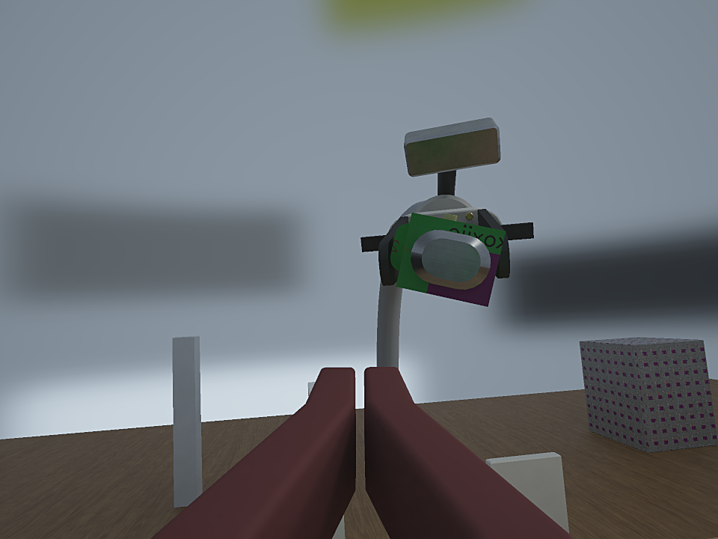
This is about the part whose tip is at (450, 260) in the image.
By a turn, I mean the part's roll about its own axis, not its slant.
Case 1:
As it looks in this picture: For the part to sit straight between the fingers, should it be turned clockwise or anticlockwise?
Anticlockwise

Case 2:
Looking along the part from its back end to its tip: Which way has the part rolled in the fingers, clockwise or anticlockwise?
Anticlockwise

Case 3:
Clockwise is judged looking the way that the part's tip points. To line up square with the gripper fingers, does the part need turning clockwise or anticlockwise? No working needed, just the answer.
Clockwise
